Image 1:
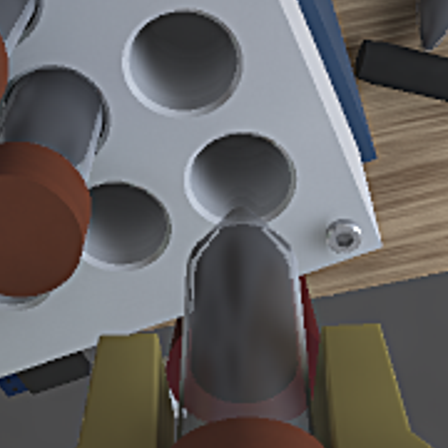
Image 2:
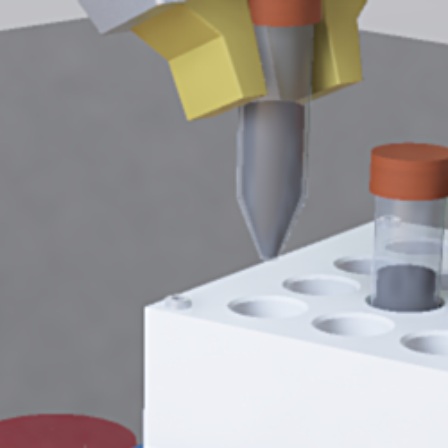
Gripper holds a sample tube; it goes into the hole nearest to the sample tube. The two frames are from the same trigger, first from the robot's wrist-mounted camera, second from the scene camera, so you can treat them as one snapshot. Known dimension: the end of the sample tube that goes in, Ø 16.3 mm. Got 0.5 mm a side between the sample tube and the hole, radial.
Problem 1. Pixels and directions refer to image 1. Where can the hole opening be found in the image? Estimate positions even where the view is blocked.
[240, 181]
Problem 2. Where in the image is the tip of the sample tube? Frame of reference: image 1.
[241, 217]
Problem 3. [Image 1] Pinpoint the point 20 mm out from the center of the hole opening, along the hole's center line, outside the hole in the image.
[241, 248]
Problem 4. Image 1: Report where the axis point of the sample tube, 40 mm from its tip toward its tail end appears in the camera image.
[244, 390]
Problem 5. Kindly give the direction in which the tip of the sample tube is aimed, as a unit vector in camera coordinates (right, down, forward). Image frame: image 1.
[-0.03, -0.57, 0.82]
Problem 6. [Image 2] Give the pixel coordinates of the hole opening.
[267, 306]
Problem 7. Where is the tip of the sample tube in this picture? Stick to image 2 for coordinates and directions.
[269, 259]
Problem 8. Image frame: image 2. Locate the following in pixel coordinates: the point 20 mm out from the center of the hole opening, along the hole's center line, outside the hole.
[270, 222]
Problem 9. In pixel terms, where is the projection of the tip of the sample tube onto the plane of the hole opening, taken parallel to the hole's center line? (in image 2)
[268, 306]
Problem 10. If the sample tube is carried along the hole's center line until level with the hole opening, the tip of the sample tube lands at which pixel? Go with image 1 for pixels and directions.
[240, 180]
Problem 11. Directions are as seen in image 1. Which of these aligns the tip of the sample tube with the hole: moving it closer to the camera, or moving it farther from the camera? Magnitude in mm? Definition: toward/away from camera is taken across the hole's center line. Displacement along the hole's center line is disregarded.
farther, 0.2 mm
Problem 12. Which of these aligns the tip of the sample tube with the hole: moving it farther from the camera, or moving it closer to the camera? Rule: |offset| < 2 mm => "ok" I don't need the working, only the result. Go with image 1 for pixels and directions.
ok
